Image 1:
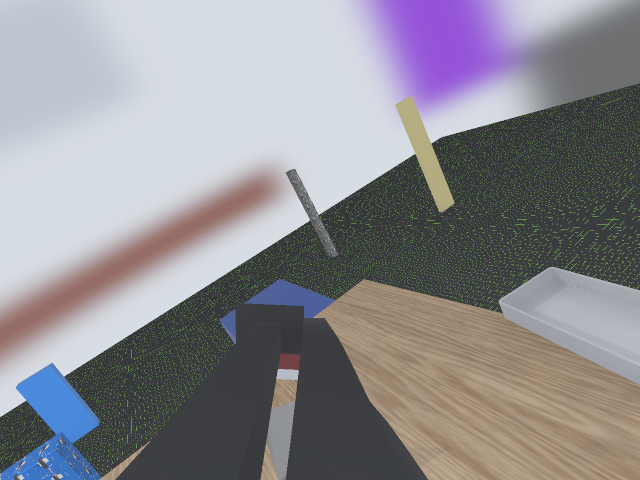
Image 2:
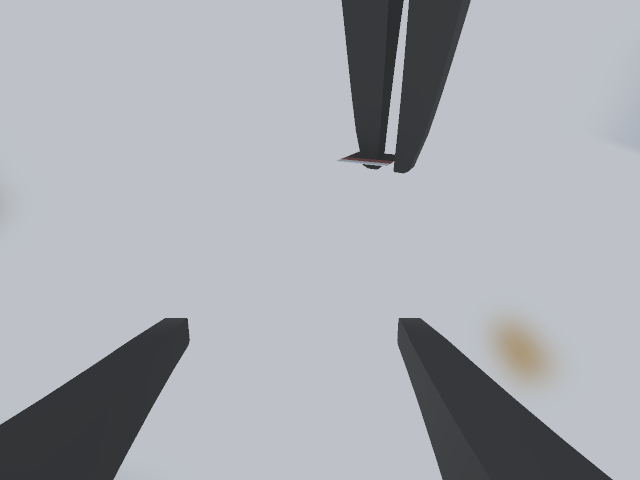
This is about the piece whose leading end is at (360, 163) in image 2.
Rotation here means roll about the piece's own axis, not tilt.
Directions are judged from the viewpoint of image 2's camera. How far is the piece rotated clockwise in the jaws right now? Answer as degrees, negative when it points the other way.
-2.5
